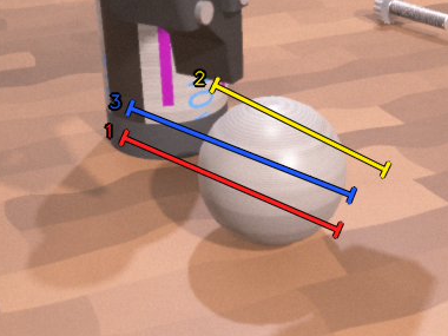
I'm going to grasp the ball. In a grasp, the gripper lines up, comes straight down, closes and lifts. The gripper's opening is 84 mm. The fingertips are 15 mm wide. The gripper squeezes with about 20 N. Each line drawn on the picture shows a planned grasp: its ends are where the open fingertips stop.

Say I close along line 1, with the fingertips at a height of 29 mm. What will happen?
A finger catches its edge, and pushes it aside.
